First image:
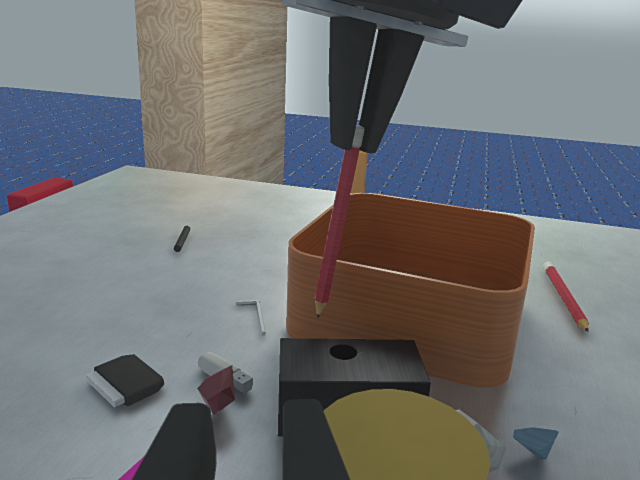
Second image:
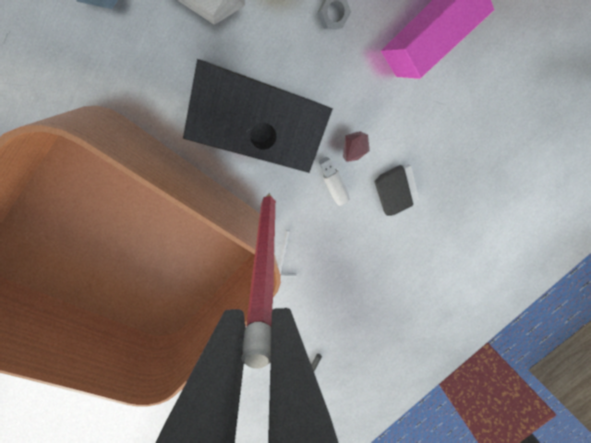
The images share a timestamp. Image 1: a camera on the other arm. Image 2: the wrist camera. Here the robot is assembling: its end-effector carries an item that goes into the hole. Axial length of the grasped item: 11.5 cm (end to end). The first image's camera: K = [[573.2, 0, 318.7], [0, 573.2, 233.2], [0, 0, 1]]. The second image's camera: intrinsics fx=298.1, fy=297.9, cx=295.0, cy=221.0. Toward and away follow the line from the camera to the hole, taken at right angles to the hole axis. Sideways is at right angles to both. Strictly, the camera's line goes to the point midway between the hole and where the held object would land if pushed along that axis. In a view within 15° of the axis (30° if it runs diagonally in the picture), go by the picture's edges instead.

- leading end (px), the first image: (317, 317)
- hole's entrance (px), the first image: (343, 351)
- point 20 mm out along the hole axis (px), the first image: (345, 319)
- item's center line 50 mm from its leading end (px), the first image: (333, 238)
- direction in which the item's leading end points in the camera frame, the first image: [-0.19, 0.95, 0.26]
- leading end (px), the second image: (269, 193)
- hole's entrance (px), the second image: (263, 136)
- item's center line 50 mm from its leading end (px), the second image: (265, 238)
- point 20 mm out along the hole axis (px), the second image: (268, 144)
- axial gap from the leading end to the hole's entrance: 2.6 mm
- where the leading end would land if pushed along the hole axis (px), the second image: (268, 192)
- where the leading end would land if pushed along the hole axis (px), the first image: (317, 321)
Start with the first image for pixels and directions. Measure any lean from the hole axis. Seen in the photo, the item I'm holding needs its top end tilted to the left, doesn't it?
Yes
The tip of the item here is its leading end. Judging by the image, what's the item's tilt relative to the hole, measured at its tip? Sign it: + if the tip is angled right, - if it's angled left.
-8°
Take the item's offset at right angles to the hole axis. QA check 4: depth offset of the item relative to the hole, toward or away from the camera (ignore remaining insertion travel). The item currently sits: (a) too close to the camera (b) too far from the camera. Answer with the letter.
b
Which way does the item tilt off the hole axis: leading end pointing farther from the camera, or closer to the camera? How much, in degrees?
closer, 6 degrees
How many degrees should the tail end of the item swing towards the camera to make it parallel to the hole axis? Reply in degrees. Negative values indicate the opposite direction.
+6
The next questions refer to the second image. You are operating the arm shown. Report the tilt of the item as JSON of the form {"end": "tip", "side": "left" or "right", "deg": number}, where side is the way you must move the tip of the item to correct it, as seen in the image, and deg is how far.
{"end": "tip", "side": "left", "deg": 10}
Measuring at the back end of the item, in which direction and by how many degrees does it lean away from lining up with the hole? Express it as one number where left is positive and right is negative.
+10°
